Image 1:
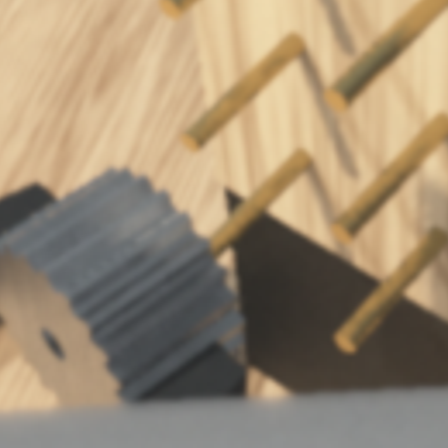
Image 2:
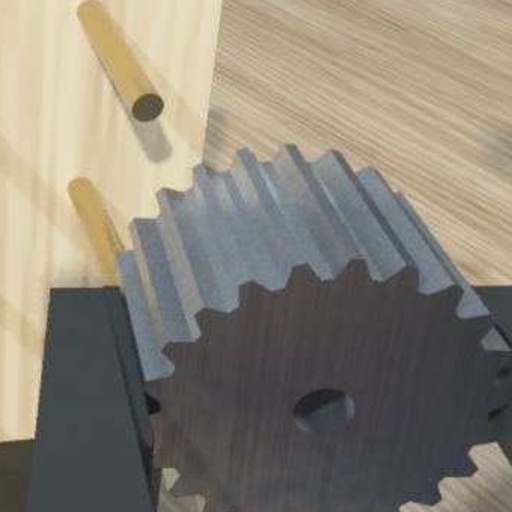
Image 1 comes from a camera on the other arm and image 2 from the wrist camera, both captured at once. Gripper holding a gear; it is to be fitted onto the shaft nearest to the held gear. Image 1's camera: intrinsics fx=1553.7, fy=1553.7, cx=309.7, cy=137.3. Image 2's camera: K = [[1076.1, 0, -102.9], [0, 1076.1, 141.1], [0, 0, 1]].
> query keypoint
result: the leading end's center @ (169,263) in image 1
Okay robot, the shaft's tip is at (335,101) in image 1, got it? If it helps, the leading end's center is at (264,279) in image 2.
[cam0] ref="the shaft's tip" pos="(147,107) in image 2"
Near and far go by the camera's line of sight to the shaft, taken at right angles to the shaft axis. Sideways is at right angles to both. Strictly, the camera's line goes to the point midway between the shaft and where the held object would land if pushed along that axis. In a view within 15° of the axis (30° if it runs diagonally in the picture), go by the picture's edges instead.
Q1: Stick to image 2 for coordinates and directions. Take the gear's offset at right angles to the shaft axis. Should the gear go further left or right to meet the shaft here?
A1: left
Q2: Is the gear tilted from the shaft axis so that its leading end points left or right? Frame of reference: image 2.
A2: Right
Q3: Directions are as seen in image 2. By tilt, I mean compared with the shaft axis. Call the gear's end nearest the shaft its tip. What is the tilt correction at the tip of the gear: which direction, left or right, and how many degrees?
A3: Left, 5°
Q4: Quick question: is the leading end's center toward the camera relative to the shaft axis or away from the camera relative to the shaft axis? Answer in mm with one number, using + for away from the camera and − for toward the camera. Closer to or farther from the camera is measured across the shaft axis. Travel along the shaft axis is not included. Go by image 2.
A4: -1.2
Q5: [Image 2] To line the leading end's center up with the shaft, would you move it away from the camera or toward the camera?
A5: Away
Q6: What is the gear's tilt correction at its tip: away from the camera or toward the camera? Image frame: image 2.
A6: The tip needs 8° toward the camera.
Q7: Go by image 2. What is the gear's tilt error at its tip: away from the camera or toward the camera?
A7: The tip is off by 8° away from the camera.
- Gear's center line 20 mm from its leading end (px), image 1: (71,332)
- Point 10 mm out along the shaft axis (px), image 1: (300,135)
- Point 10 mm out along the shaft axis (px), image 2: (167,140)
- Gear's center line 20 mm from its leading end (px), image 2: (313,388)
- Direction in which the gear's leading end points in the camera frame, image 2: [0.05, -0.46, 0.89]
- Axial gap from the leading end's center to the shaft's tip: 45.0 mm
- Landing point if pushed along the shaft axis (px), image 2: (152,97)
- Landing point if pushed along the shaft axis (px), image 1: (338,96)
